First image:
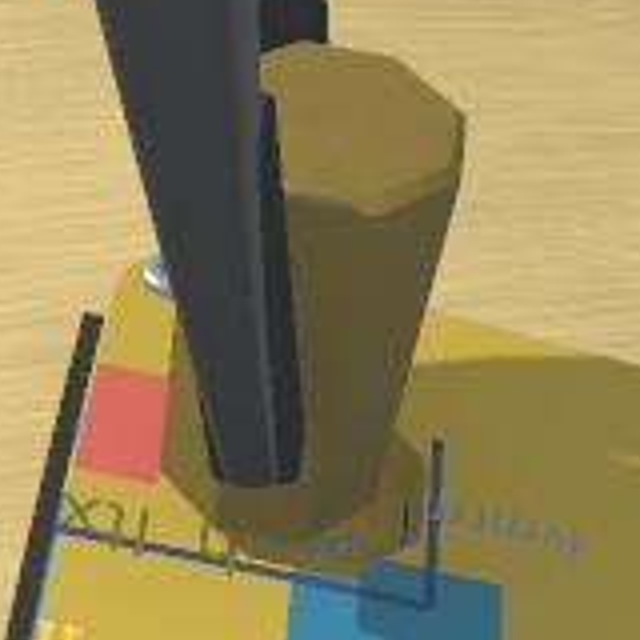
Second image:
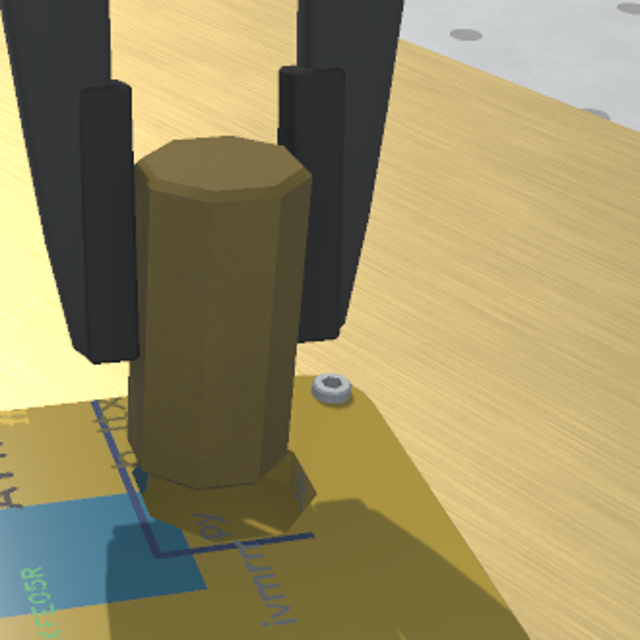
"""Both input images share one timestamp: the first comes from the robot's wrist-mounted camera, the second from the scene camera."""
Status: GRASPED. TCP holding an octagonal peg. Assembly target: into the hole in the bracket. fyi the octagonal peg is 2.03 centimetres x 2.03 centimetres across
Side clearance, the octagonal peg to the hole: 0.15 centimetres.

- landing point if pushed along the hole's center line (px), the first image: (265, 474)
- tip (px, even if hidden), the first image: (270, 460)
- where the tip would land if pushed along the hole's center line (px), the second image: (204, 465)
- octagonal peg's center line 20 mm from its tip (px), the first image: (298, 310)
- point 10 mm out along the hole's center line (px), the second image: (229, 423)
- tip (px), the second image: (206, 452)
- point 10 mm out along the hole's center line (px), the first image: (336, 407)
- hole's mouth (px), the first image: (309, 473)
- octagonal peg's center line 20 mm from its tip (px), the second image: (213, 321)
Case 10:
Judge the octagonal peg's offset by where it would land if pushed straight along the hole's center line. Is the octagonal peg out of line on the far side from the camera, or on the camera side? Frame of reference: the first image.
On the camera side, 2.1 mm.
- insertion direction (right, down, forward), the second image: [0.00, 0.78, 0.63]
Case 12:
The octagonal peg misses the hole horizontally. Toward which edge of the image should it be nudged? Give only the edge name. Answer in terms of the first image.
right
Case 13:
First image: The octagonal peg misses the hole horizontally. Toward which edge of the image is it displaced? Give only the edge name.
left
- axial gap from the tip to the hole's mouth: 2.2 mm
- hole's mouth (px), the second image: (223, 482)
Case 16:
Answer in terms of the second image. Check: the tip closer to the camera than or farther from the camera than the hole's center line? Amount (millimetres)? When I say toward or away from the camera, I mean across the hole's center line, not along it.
3.5 mm farther
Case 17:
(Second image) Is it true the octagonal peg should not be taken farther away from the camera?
Yes
